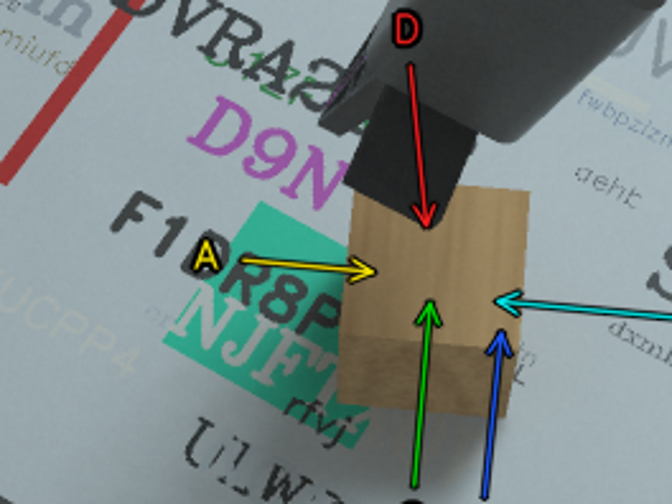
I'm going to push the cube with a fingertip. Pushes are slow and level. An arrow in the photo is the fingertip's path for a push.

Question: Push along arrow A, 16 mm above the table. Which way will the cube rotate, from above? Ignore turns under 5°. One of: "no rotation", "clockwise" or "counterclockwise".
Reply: clockwise

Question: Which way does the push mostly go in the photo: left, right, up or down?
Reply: right

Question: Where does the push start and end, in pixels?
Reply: From (242, 260) to (372, 271)
